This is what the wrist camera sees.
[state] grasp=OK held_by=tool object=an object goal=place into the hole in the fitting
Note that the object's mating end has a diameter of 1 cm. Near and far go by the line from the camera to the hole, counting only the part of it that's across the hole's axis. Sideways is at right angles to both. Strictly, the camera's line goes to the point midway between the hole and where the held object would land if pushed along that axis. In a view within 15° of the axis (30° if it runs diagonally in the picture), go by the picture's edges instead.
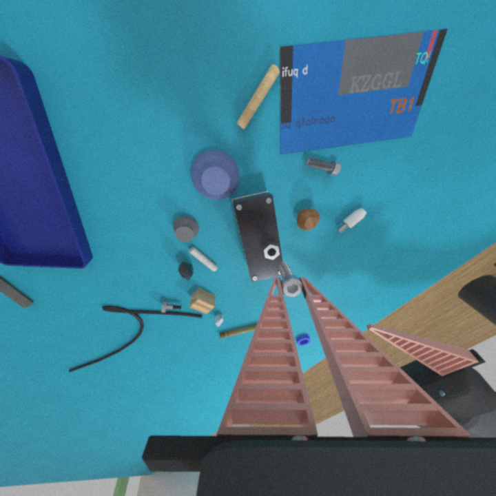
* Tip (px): (283, 266)
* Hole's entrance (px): (271, 252)
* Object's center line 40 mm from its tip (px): (292, 287)
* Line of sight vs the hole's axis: 25 degrees
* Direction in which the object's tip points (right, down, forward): [0.01, -0.31, 0.95]
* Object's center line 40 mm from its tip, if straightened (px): (297, 290)
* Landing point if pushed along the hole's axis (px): (274, 250)
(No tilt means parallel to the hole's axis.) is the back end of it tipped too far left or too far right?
left
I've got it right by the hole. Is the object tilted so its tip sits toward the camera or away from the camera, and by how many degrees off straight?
Tip away from the camera, 6°
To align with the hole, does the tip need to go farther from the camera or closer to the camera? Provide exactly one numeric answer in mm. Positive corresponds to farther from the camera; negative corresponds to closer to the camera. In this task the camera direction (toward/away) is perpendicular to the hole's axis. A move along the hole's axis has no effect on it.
0
